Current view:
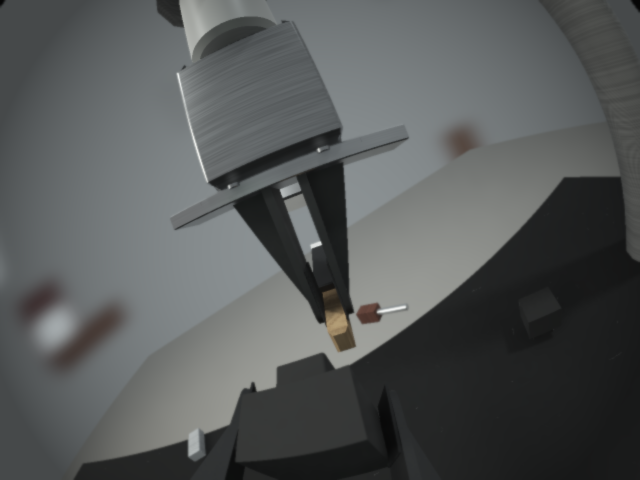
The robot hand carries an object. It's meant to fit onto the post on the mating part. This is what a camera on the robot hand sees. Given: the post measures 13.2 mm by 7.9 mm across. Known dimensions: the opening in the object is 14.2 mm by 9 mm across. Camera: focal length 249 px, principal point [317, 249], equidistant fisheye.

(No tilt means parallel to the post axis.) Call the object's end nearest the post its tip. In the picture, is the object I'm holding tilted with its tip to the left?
Yes

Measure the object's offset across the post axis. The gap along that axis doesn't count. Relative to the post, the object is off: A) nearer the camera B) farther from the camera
B

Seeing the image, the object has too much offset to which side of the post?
The left

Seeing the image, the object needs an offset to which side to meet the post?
The right

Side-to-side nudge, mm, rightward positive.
12.7 mm

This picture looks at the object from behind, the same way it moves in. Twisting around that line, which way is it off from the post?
Counterclockwise.

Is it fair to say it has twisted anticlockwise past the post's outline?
Yes

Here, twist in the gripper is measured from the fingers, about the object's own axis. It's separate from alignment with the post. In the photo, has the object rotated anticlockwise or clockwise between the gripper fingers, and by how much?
It has rotated 23° anticlockwise between the fingers.

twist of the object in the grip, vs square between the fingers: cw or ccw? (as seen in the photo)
ccw
